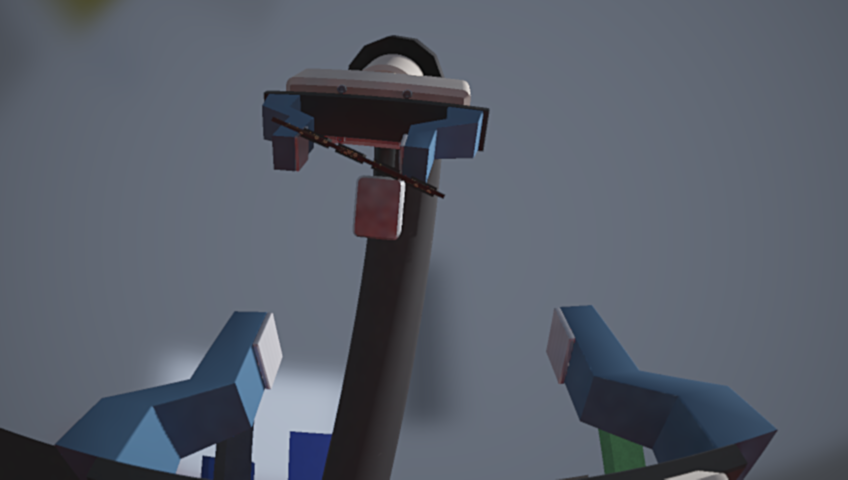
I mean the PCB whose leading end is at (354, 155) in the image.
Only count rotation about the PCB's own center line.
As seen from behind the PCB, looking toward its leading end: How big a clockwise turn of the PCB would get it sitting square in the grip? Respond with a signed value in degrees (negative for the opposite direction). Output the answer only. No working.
19
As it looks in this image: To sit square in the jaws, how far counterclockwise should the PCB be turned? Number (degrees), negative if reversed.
19
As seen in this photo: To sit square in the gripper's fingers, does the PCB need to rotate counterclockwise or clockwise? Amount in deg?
counterclockwise, 19°
